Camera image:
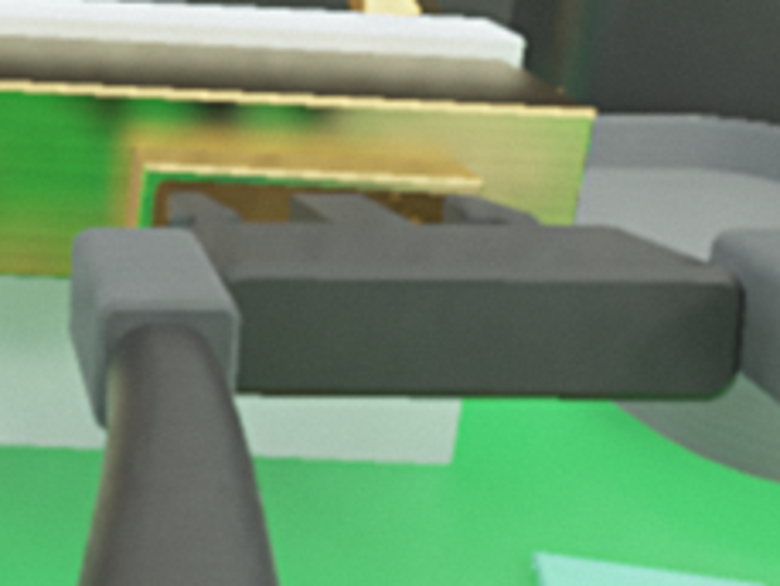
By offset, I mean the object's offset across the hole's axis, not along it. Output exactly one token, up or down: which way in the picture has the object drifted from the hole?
up
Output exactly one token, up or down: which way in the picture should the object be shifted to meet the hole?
down
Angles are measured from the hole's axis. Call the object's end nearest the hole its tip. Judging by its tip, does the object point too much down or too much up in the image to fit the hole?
down
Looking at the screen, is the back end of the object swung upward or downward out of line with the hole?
upward
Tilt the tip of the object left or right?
Left
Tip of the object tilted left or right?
Right
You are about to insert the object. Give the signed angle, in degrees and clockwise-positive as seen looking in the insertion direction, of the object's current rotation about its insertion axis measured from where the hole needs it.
-3°
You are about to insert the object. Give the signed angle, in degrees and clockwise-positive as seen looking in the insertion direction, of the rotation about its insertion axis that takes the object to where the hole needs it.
+3°
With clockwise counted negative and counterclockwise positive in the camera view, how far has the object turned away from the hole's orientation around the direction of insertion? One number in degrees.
+3°
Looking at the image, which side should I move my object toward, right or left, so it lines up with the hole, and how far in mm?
Right, 3.6 mm
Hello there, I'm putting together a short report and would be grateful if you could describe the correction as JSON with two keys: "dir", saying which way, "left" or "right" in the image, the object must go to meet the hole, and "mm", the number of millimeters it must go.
{"dir": "right", "mm": 3.6}
